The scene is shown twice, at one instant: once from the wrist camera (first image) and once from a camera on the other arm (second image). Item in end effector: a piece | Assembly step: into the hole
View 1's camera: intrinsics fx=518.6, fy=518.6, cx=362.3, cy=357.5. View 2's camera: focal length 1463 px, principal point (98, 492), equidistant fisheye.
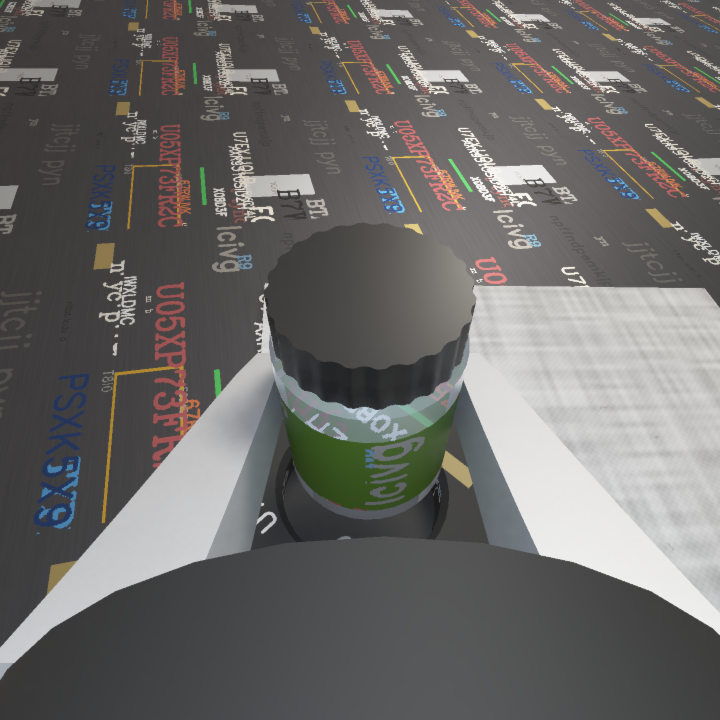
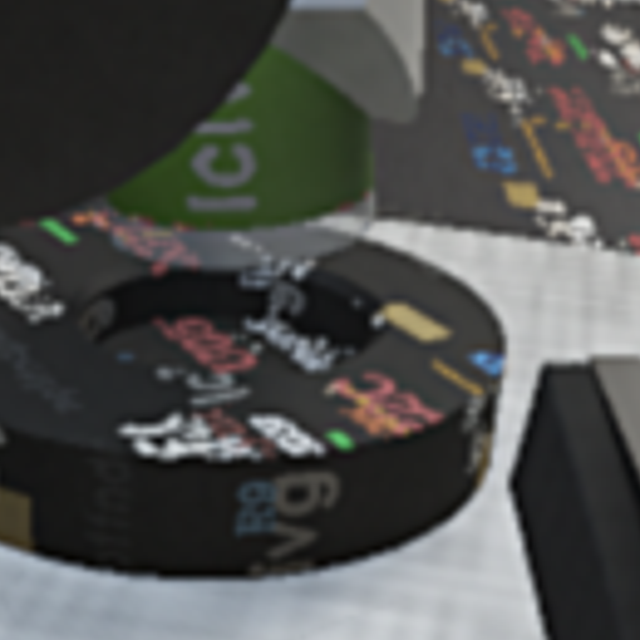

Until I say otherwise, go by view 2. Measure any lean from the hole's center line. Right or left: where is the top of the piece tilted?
left
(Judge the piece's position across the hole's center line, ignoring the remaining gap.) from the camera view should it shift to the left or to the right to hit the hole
to the left
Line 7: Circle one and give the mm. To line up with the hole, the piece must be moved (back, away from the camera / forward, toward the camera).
Forward, toward the camera, 4.5 mm
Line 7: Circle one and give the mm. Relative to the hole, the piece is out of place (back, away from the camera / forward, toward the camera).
Back, away from the camera, 4.5 mm
